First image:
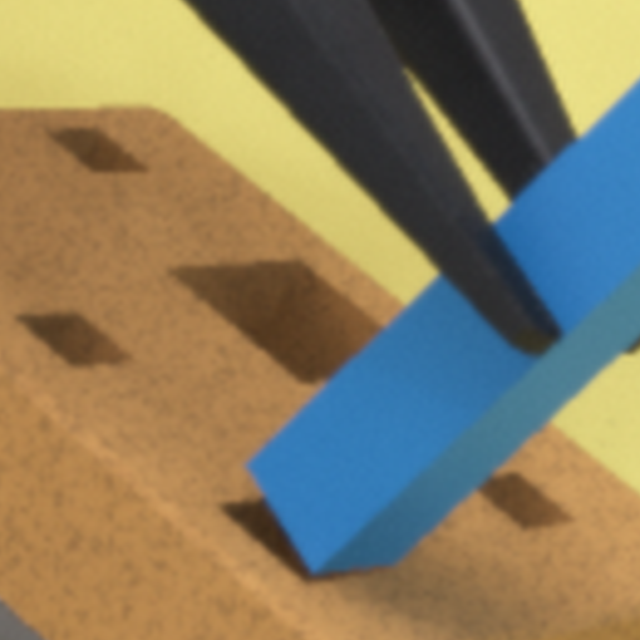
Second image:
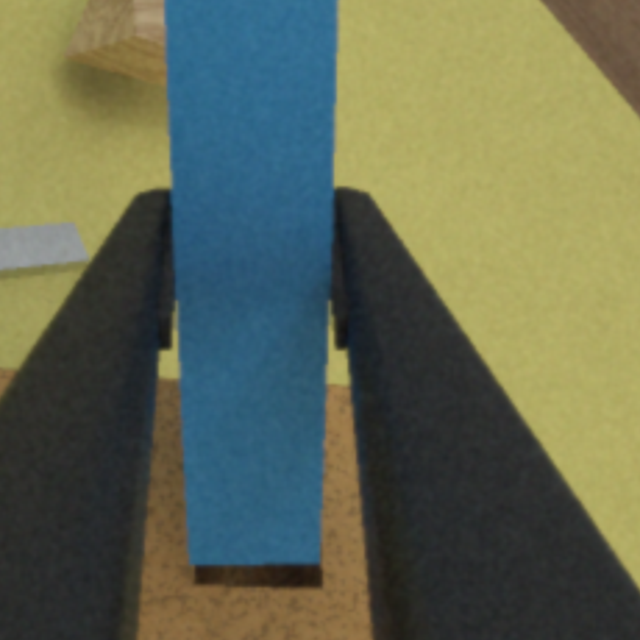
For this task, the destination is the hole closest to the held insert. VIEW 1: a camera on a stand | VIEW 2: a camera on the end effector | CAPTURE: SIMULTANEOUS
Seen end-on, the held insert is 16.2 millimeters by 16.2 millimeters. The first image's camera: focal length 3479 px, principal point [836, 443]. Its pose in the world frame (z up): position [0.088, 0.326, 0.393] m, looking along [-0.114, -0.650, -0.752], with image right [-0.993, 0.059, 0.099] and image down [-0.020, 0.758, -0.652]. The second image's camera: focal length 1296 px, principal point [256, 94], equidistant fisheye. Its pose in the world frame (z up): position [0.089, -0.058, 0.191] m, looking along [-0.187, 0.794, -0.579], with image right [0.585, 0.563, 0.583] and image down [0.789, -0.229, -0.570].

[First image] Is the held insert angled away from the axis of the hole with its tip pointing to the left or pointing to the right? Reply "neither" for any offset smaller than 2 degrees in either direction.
left
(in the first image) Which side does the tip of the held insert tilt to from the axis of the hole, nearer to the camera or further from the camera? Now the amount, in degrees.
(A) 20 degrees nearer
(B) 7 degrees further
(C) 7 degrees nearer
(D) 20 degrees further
B
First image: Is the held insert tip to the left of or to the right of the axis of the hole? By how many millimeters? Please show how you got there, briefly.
Tip at [321, 515], hole at [305, 537]
Gap along the axis ≈ 3.3 mm
Pushed straight in, it lands at [310, 537]
Its miss has a component of 4.7 px to the right
Scale that way ≈ 8.36 px/mm
Offset = 4.7 / 8.36 = 0.6 mm
So: right, 0.6 mm
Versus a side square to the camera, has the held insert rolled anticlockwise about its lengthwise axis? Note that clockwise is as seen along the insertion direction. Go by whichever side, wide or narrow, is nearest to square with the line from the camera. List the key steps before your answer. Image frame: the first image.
Across its tip, its midline runs from [287, 461] to [355, 569]
Square to the camera, that would run from [273, 466] to [368, 563]
So it's rolled about 23° clockwise
So: no
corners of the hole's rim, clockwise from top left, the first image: [214, 505], [304, 491], [394, 568], [306, 584]
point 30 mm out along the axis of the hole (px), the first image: [404, 329]
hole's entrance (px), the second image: [258, 530]
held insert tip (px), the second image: [254, 518]
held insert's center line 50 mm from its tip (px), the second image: [252, 187]
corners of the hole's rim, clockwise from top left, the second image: [197, 473], [319, 477], [322, 589], [193, 585]
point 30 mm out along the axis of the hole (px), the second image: [277, 416]
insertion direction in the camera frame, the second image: [-0.07, 0.70, 0.71]
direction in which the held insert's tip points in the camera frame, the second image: [0.00, 0.89, 0.45]
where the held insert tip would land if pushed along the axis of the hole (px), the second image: [252, 529]
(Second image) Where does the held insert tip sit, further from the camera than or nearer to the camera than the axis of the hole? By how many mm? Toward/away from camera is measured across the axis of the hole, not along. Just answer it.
further, 0.1 mm
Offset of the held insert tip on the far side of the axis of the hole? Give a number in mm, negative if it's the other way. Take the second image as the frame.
0.1
